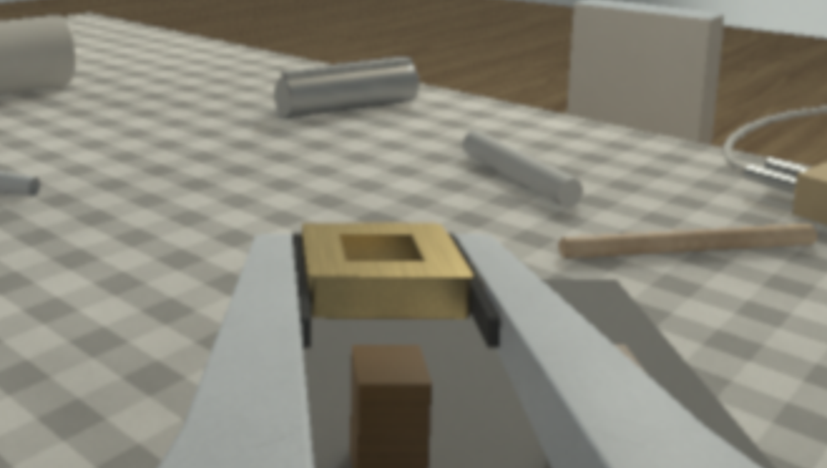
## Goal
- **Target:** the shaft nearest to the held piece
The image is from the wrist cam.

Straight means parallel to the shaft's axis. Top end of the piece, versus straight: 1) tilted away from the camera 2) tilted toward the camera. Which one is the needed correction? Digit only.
2

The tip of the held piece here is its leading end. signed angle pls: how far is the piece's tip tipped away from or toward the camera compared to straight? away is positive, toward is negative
-4°

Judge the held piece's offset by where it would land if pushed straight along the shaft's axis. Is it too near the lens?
Yes

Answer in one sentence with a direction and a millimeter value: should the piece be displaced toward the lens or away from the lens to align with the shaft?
It should be displaced 1 mm away from the lens.

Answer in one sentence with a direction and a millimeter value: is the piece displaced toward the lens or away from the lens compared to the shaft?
It is displaced 1 mm toward the lens.

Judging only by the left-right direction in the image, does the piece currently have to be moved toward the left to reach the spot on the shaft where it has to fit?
No
